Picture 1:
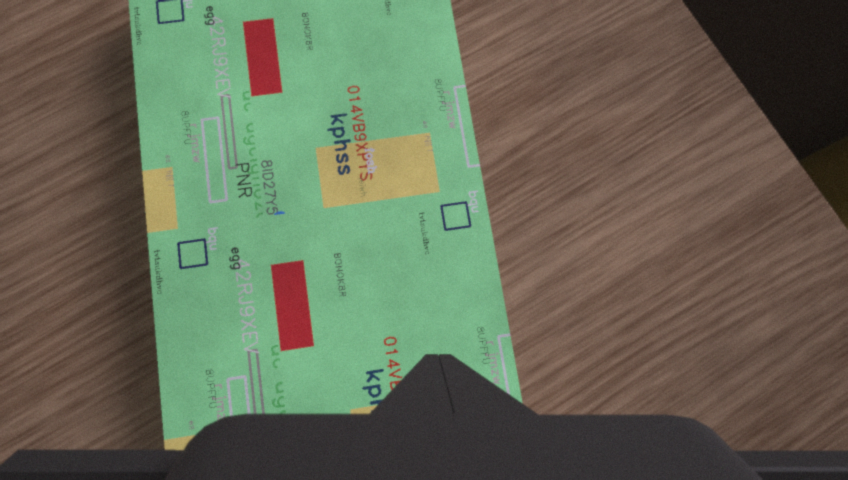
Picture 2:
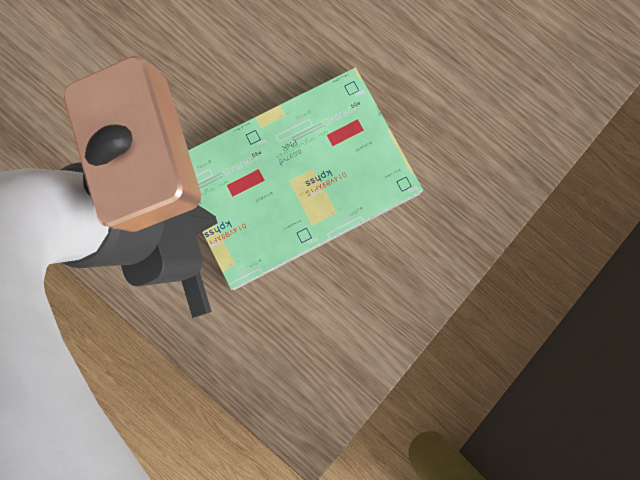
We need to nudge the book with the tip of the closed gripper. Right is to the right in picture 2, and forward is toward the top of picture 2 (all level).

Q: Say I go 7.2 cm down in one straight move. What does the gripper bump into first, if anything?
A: Nothing
